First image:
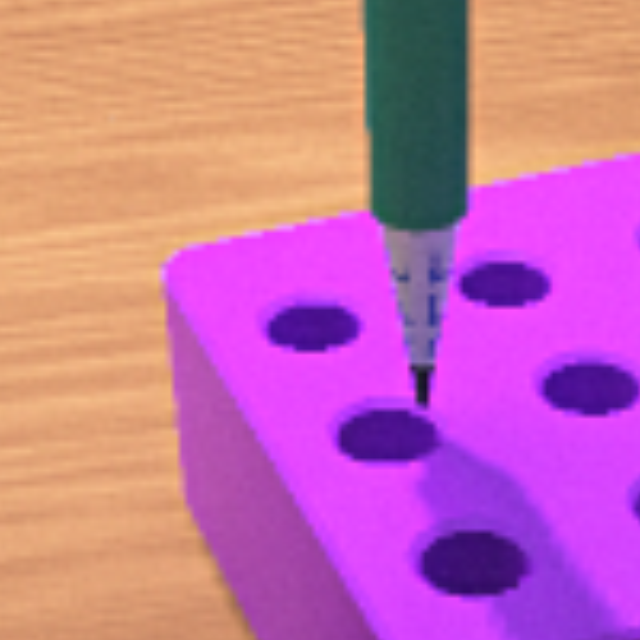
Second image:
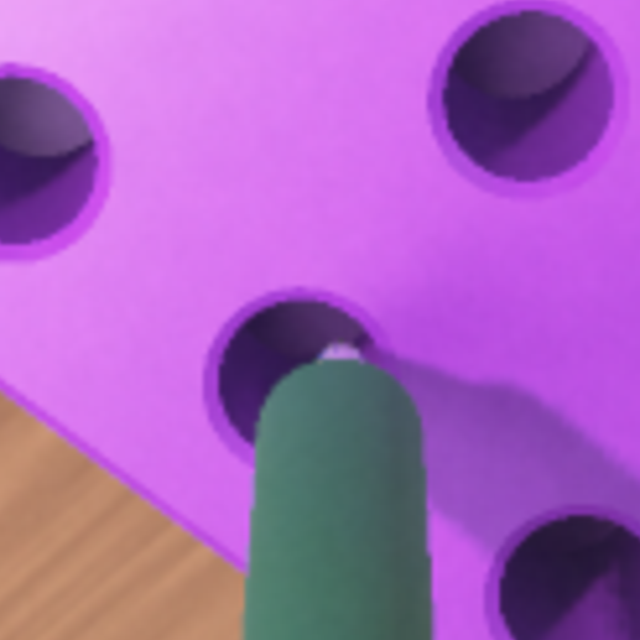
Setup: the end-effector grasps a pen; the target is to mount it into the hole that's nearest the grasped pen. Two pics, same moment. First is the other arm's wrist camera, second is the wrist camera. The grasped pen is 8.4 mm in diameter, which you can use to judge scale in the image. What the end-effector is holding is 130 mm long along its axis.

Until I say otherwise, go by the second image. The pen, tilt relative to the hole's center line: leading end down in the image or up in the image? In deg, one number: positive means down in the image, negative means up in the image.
0

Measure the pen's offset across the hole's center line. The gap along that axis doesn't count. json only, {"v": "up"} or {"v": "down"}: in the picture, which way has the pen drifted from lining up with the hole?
{"v": "up"}

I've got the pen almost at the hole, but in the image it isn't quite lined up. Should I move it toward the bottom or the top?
bottom

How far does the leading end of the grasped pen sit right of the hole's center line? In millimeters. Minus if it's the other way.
2

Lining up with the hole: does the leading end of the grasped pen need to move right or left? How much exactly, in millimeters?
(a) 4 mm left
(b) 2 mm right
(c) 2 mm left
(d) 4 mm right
c

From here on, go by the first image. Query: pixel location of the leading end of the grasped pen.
(422, 406)

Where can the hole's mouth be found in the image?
(387, 429)

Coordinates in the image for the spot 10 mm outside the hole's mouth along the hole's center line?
(384, 333)

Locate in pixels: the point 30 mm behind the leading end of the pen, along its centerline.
(417, 94)

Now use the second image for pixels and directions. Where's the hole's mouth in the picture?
(301, 384)

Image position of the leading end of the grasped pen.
(340, 346)

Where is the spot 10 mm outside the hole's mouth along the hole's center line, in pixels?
(299, 431)

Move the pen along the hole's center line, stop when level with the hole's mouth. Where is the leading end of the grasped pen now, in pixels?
(340, 338)

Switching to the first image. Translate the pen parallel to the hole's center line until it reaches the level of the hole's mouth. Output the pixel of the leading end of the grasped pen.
(423, 422)

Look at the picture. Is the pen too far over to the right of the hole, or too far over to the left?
right
